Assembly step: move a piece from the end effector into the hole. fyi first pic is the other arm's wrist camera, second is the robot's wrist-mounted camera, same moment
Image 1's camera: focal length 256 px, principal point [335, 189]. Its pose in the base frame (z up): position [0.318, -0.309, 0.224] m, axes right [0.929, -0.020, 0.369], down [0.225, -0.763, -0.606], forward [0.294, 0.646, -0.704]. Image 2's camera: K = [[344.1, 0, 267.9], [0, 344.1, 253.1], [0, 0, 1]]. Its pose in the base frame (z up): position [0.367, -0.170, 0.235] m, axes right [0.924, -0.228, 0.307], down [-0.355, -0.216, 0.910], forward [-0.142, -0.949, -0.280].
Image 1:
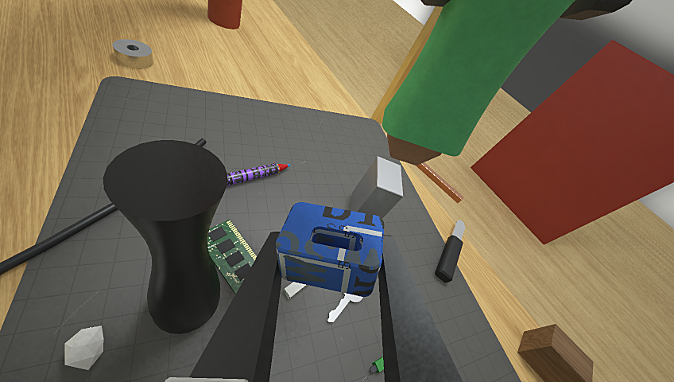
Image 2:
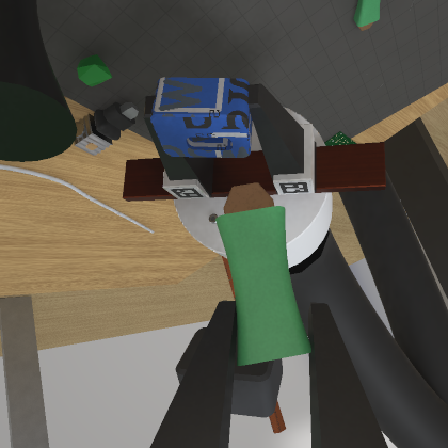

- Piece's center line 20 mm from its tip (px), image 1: [445, 90]
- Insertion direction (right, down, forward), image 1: [-0.06, 0.76, 0.65]
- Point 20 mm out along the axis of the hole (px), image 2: [204, 194]
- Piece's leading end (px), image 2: [245, 186]
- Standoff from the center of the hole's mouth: 24.2 mm
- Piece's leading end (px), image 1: [404, 158]

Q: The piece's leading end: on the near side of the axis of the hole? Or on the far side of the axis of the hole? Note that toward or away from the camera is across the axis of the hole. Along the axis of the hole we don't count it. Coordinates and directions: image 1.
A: Far side

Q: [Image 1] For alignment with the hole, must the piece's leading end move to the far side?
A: No
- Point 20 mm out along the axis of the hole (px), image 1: [342, 187]

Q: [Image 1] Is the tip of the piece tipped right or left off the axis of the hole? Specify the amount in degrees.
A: 12° left
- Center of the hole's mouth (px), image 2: [209, 144]

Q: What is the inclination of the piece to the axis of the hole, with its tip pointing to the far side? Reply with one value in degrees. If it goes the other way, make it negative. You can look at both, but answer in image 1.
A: 8

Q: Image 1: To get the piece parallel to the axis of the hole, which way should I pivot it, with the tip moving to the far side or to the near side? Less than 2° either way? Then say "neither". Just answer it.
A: Near side
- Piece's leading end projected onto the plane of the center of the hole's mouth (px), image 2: [249, 120]
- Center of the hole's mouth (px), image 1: [336, 238]
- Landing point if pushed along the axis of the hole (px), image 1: [386, 219]
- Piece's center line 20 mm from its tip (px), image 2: [256, 252]
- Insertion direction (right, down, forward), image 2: [0.03, -0.93, 0.37]
